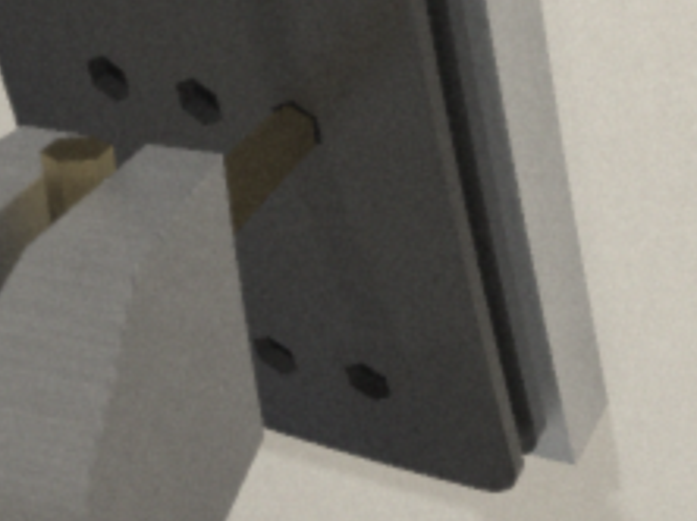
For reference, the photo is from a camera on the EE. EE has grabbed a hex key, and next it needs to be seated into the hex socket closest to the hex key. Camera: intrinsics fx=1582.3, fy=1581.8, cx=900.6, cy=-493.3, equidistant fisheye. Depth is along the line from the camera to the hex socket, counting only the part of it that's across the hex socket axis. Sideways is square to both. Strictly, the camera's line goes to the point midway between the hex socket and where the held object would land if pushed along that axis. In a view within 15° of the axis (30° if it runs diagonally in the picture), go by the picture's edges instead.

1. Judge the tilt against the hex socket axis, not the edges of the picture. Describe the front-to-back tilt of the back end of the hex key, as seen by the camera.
Leaning toward the camera

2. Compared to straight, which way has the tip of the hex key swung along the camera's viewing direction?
Away from the camera

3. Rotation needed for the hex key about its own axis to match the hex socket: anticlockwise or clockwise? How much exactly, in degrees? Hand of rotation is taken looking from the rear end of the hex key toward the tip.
0 deg

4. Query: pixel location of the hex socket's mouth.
(297, 125)

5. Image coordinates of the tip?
(292, 129)

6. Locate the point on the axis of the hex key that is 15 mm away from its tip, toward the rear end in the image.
(228, 195)

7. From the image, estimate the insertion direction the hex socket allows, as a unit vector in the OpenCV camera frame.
[0.21, -0.24, 0.95]

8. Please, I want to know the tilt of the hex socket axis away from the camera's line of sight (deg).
50 deg

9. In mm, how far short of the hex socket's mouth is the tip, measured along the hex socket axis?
1 mm

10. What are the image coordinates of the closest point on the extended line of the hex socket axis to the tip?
(292, 130)

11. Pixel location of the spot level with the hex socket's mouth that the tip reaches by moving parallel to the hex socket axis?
(297, 125)
